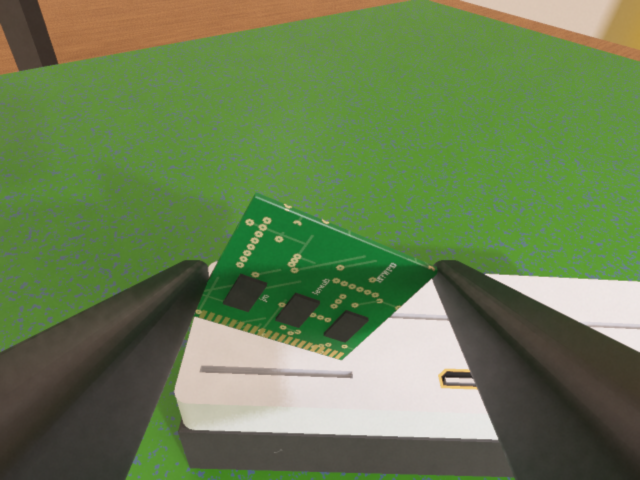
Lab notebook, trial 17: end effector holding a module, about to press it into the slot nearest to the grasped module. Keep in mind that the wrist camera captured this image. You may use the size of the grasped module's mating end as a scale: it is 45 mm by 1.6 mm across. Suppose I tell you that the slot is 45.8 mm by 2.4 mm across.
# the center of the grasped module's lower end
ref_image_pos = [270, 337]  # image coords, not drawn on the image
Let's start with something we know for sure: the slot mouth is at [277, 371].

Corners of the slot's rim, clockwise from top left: [200, 365], [352, 371], [353, 378], [199, 372]
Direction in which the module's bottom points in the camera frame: [-0.48, 0.64, 0.60]
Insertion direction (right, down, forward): [-0.07, 0.75, 0.66]
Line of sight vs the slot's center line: 31°
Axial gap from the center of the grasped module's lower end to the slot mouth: 18 mm
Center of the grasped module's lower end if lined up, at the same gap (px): [277, 337]
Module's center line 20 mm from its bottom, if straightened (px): [269, 288]
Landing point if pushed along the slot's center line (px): [270, 371]
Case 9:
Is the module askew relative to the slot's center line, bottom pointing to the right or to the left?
Left
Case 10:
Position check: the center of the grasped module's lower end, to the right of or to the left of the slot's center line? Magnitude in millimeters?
2 mm left
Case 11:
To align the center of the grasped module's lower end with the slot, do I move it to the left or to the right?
Right
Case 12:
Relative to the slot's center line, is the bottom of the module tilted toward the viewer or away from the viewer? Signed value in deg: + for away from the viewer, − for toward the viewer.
4
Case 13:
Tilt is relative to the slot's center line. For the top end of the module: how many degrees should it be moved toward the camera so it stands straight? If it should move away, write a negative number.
-4°
